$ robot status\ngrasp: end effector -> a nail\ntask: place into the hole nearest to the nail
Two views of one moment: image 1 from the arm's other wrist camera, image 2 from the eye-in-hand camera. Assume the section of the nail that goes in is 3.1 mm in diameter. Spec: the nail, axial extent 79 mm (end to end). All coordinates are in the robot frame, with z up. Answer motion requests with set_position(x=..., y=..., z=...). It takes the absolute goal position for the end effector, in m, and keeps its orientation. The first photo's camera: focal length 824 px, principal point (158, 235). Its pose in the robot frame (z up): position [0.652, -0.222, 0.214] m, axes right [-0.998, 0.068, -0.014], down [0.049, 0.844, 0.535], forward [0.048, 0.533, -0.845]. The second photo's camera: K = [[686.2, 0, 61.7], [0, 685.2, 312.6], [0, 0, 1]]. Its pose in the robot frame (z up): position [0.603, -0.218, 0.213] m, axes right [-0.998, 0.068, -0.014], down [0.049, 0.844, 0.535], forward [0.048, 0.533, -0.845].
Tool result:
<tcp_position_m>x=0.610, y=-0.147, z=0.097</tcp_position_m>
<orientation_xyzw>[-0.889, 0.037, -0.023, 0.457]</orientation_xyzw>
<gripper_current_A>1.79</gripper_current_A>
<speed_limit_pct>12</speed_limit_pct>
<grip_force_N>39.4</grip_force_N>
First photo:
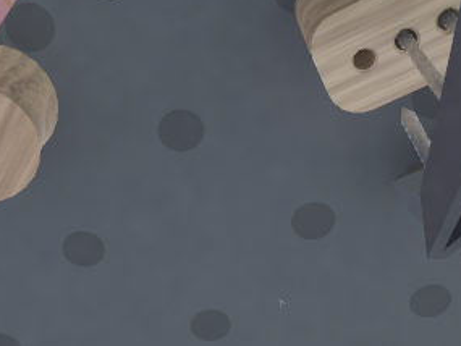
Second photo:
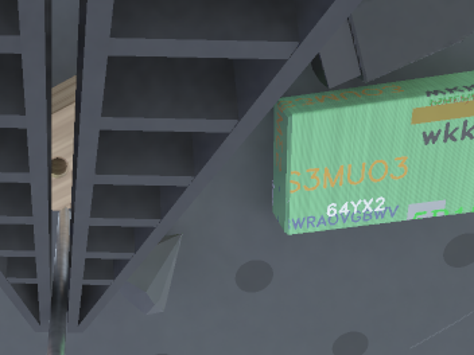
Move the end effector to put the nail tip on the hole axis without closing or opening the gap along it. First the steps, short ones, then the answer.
Now at x=0.610, y=-0.147, z=0.097
Move by x=0.002, y=0.000, z=0.000
x: 0.610 + 0.002 = 0.612
y: -0.147 + 0.000 = -0.147
z: 0.097 + 0.000 = 0.097
Final answer: set_position(x=0.612, y=-0.147, z=0.097)
